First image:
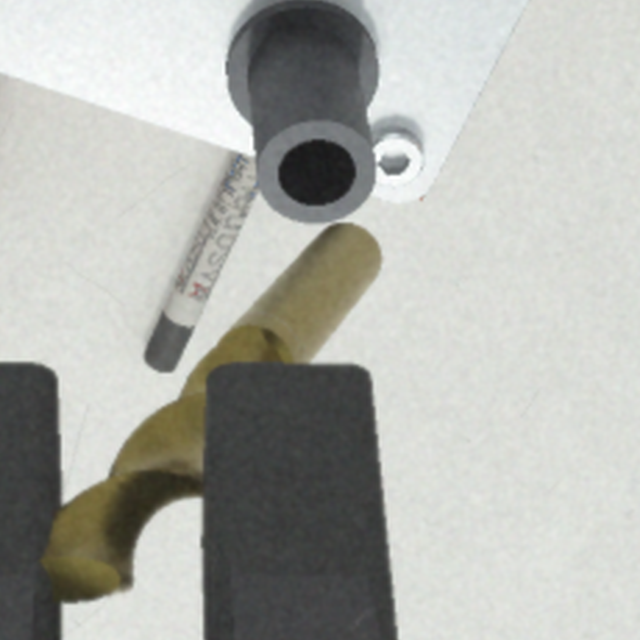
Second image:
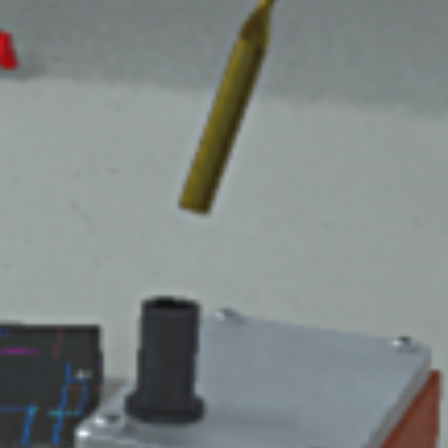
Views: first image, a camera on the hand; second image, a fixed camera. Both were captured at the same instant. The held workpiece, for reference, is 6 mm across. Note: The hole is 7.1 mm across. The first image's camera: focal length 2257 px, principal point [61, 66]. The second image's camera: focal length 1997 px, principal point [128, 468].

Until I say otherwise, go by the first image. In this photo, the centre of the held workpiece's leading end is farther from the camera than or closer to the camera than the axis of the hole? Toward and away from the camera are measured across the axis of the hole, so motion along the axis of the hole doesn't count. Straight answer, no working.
Closer

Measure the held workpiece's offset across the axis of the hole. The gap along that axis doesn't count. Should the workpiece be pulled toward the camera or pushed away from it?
pushed

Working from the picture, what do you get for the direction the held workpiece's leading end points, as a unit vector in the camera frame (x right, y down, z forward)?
[0.33, -0.17, 0.93]

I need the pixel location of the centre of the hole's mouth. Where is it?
[316, 173]

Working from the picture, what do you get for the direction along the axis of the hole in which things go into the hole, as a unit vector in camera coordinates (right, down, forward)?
[0.03, -0.47, 0.88]

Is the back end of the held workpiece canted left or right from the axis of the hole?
Left

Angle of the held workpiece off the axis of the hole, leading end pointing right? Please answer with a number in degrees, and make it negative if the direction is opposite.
15

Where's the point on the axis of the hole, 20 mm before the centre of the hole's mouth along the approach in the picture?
[334, 297]

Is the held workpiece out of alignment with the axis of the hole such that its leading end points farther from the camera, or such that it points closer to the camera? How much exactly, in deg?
Farther, 20°

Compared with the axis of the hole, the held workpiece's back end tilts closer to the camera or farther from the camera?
Closer

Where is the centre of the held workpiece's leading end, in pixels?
[348, 255]

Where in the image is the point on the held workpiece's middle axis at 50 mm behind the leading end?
[175, 456]

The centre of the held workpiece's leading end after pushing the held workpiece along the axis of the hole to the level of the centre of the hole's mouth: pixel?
[331, 148]

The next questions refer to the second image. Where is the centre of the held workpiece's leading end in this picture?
[192, 212]

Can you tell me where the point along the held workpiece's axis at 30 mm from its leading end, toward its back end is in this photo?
[249, 50]

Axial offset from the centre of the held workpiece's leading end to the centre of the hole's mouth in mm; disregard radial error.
17.7 mm

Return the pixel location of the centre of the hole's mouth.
[171, 305]

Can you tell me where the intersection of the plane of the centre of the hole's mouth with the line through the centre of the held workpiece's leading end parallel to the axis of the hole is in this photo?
[185, 307]

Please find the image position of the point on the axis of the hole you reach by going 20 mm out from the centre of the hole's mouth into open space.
[178, 197]
